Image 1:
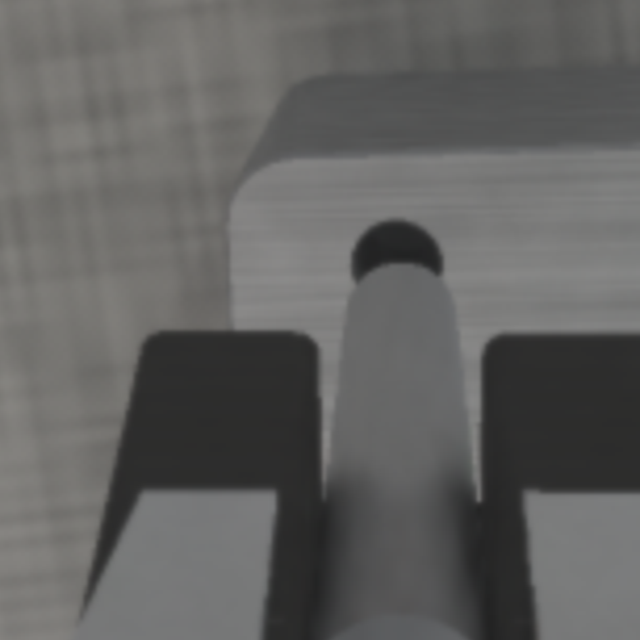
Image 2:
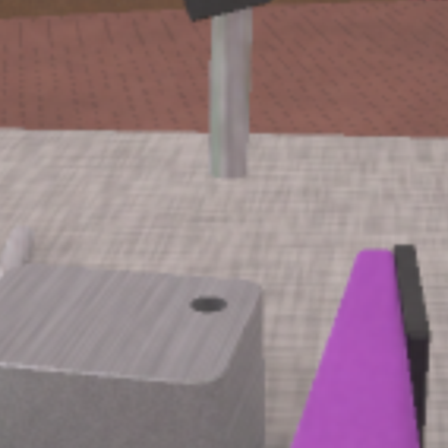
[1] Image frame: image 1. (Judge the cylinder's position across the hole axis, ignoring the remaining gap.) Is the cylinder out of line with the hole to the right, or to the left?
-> right
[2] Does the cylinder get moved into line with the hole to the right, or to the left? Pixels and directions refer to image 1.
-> left
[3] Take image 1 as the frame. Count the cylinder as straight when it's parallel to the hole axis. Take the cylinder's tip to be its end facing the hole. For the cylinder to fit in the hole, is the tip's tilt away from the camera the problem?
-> Yes
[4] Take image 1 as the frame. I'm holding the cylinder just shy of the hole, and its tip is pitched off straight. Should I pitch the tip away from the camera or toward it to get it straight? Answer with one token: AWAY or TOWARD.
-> TOWARD
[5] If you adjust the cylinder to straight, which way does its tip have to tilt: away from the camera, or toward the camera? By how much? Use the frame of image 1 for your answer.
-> Toward the camera, 3.0 degrees
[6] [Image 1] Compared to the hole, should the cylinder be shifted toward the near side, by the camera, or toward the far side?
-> Toward the far side, 5.5 mm.
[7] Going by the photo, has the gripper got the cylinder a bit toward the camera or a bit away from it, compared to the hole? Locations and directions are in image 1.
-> A bit toward the camera, 5.5 mm.
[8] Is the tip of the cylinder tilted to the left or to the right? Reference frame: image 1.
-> The tip is tilted to the left.
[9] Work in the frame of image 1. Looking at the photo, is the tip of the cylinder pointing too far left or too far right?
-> It's pointing too far left.
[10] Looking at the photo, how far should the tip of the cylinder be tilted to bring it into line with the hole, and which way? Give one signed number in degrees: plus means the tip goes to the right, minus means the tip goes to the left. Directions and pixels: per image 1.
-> 1.8°
